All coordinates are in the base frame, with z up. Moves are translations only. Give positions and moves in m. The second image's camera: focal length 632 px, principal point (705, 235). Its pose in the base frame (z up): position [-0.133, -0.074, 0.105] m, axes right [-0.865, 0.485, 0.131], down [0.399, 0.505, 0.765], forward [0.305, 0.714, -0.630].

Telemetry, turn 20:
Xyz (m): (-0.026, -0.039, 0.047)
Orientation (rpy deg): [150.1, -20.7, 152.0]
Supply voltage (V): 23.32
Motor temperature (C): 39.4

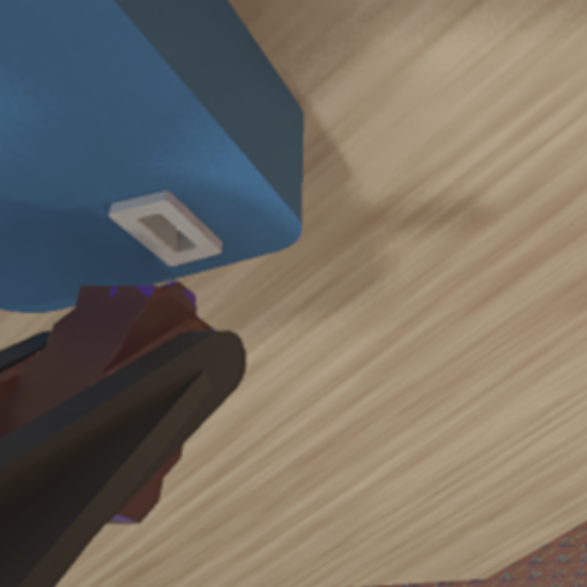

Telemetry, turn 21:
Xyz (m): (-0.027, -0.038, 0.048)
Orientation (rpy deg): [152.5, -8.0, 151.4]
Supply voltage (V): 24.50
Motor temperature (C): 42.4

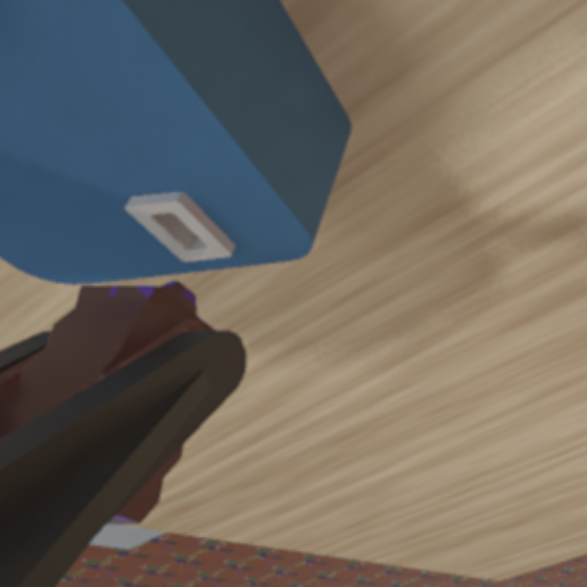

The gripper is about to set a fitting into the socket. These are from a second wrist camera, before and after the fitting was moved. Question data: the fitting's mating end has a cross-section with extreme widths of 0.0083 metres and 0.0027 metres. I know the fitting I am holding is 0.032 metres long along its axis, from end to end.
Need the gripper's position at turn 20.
(-0.026, -0.039, 0.047)

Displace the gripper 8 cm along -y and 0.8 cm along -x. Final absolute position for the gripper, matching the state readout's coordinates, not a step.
(-0.035, -0.118, 0.048)
